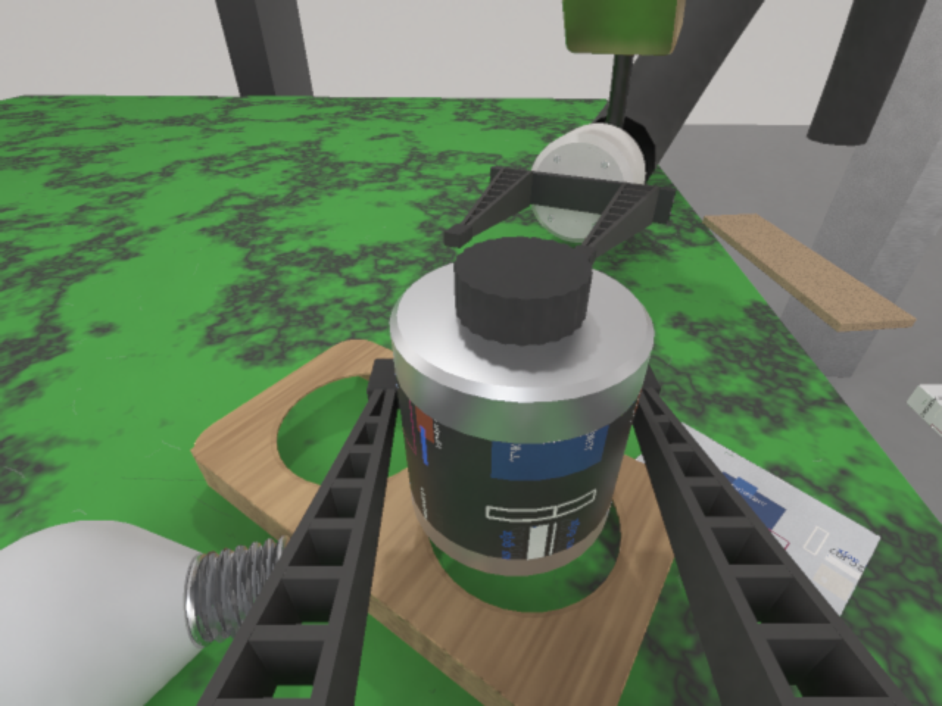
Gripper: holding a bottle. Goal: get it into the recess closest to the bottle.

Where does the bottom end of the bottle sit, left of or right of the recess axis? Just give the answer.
left
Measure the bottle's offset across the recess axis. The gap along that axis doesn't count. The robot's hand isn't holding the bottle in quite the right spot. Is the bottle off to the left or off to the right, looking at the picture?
It's off to the left.
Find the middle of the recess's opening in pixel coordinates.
(523, 512)
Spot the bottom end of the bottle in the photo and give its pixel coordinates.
(508, 485)
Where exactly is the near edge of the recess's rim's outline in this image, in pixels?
(516, 609)
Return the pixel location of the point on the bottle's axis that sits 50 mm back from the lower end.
(516, 369)
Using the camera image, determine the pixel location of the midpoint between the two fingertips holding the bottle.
(509, 367)
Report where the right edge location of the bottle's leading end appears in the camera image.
(601, 495)
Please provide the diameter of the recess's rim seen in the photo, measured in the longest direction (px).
197 px
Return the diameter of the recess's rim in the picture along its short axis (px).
167 px
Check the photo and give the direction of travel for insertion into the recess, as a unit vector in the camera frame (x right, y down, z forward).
[0.01, 0.80, 0.60]
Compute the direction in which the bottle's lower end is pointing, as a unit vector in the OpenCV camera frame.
[0.01, 0.80, 0.60]
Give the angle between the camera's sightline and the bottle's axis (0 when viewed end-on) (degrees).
38 degrees
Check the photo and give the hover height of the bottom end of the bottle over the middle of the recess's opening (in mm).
15.0 mm
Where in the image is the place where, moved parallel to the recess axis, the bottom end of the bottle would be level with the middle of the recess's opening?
(507, 512)
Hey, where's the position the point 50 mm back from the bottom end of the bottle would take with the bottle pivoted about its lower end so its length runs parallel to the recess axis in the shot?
(516, 369)
